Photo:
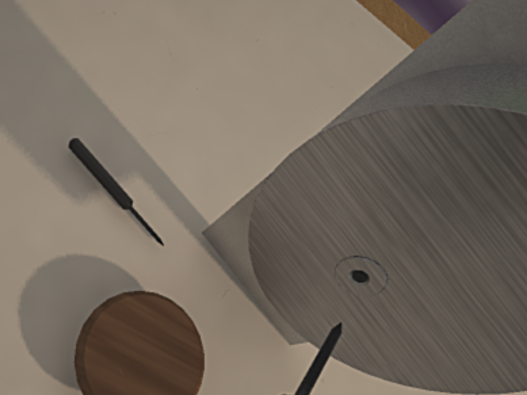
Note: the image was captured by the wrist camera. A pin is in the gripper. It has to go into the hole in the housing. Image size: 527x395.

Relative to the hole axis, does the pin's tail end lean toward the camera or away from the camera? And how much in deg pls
toward, 2.2°

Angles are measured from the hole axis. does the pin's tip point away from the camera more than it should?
yes

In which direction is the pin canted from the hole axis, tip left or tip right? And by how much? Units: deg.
left, 2.0°

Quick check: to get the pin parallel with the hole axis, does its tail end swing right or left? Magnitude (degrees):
left, 2.0°

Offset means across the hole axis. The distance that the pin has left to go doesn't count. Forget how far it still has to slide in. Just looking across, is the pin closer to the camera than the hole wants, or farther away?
farther away

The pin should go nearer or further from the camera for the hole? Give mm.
Nearer, 2.1 mm.

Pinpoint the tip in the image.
(341, 322)

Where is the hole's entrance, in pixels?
(358, 277)

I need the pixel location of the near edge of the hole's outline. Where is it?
(362, 272)

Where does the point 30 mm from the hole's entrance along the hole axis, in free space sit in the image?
(327, 325)

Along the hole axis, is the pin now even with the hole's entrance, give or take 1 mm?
no

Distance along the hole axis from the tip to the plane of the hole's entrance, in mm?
23.9 mm

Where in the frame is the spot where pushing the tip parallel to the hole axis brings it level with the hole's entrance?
(364, 285)
